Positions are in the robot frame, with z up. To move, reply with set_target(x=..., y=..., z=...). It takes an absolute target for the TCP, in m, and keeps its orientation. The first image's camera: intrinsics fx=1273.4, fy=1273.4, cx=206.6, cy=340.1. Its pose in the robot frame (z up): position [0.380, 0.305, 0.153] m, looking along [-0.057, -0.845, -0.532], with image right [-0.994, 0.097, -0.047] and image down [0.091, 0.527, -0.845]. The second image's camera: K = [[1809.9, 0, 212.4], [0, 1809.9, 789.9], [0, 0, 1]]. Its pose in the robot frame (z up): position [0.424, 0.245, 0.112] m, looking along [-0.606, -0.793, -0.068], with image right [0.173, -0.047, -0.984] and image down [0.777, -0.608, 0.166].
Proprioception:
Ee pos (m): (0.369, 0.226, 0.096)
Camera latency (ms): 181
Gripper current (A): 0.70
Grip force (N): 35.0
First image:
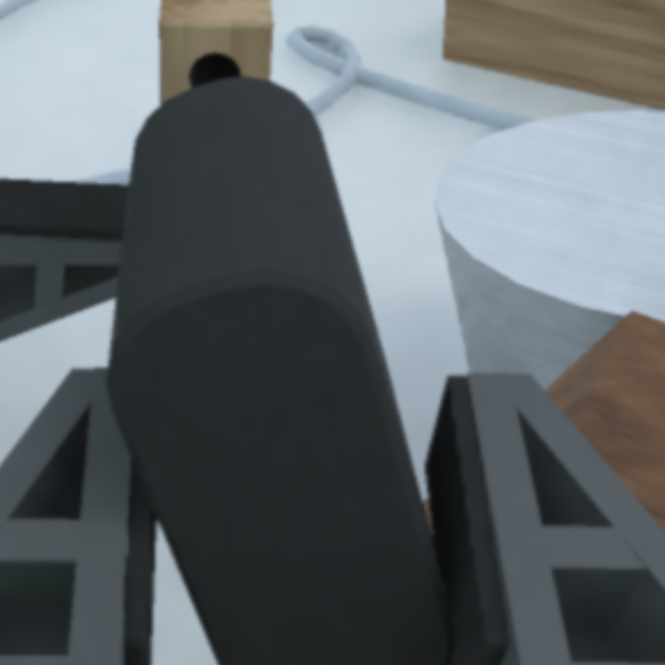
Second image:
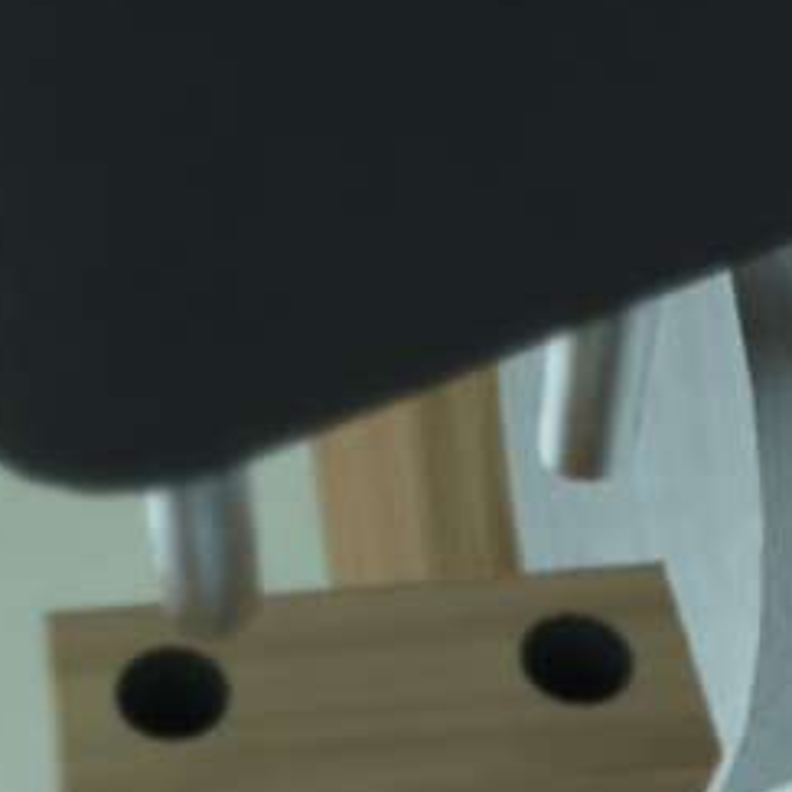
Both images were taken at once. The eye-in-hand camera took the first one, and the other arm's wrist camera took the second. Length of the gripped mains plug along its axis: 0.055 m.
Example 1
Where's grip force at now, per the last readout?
35.0 N
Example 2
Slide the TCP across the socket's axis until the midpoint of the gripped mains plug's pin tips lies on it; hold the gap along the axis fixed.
set_target(x=0.373, y=0.226, z=0.098)
